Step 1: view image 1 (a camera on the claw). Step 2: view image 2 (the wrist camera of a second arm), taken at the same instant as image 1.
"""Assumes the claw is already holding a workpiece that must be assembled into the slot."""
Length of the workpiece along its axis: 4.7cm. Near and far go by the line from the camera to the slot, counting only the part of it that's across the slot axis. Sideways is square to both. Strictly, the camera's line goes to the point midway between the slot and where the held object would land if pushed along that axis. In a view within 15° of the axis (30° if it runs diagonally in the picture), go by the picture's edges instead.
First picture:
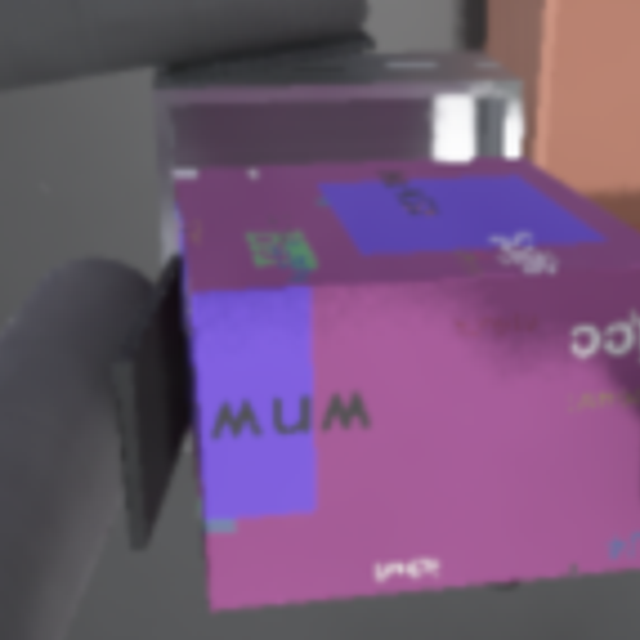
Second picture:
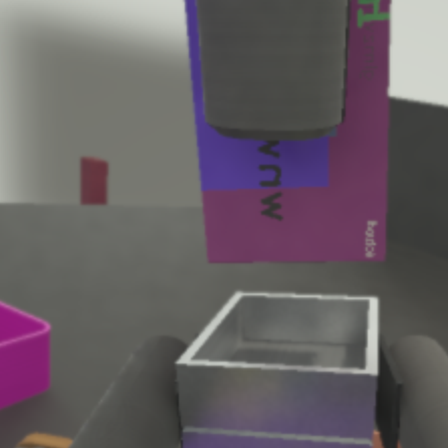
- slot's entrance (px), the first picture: (342, 216)
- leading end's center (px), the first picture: (353, 279)
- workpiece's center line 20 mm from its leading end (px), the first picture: (385, 334)
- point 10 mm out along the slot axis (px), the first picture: (352, 239)
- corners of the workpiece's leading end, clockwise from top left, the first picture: (173, 170), (521, 155), (514, 378), (187, 401)
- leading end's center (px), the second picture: (308, 243)
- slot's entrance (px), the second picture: (293, 325)
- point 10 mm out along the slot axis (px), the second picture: (293, 274)
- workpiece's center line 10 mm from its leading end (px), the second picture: (307, 184)
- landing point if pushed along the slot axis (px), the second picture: (307, 327)
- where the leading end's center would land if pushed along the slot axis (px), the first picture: (336, 239)
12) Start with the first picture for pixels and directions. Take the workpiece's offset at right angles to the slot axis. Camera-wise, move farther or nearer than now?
Nearer
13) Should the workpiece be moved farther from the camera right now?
No
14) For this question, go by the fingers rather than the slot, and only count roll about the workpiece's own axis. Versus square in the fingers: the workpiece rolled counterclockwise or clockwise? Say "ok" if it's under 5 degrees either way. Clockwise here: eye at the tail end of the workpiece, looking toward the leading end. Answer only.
ok
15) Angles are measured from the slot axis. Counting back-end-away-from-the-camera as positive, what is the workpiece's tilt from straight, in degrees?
-2 degrees
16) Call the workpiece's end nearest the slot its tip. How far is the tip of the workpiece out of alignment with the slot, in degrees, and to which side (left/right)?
3 degrees, left
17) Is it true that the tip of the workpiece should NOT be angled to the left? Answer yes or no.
yes
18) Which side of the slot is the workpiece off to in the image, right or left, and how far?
Left, 2 mm
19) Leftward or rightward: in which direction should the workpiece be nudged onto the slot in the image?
Rightward
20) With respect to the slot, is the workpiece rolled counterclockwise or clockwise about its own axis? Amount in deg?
0 degrees
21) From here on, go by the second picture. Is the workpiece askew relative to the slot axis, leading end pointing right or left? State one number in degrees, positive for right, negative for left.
2
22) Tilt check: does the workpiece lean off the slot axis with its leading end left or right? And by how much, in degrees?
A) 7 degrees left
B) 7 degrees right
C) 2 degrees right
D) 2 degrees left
C
